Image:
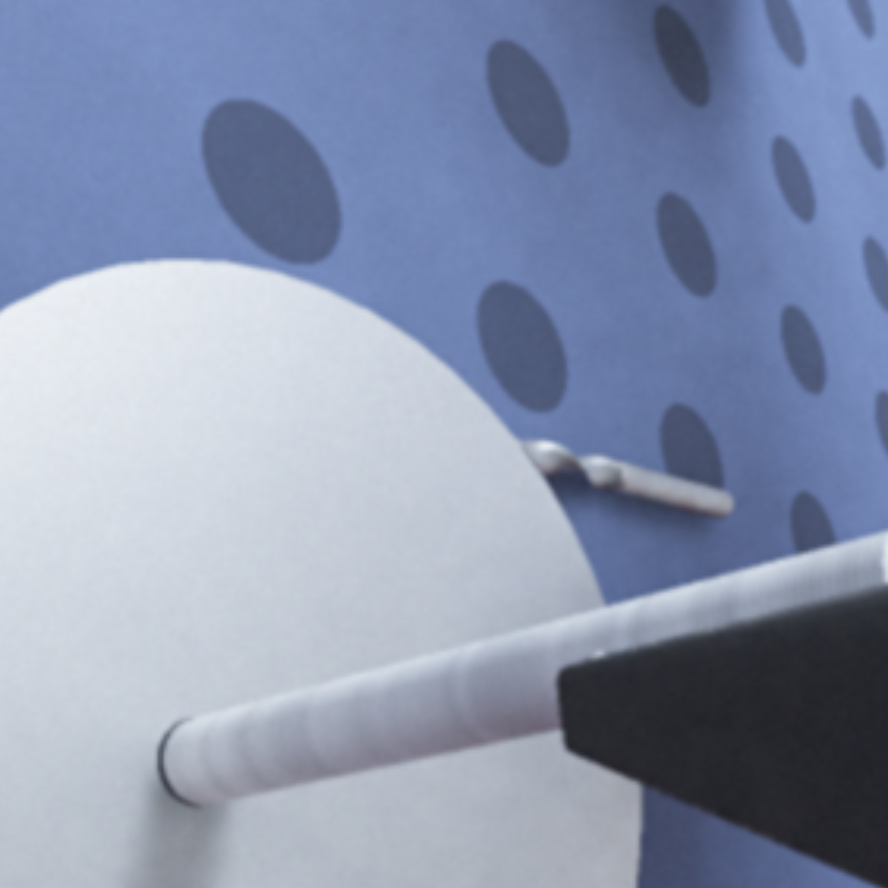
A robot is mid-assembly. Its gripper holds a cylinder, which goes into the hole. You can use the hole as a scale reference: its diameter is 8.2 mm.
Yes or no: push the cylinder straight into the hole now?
Yes. It's lined up and straight, so slide it straight in.
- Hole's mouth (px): x=197, y=762
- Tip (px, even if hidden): x=198, y=763
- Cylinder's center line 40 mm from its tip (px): x=535, y=681
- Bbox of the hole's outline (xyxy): [156, 718, 236, 807]
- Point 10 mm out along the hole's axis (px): x=270, y=745
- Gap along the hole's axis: 0.2 mm
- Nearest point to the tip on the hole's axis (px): x=199, y=762
